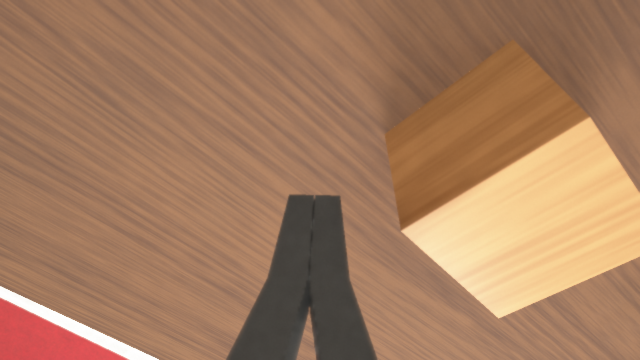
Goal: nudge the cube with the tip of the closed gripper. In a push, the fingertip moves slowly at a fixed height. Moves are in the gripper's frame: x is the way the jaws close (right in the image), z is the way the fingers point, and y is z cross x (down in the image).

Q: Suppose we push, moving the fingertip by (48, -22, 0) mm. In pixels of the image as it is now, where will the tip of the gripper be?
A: (512, 146)

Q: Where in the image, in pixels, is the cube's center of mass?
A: (505, 179)

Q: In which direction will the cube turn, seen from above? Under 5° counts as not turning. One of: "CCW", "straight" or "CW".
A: CW

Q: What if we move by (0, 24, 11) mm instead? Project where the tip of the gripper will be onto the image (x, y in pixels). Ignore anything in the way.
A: (316, 242)

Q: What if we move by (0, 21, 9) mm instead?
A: (316, 241)

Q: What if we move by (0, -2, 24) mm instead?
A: (318, 157)
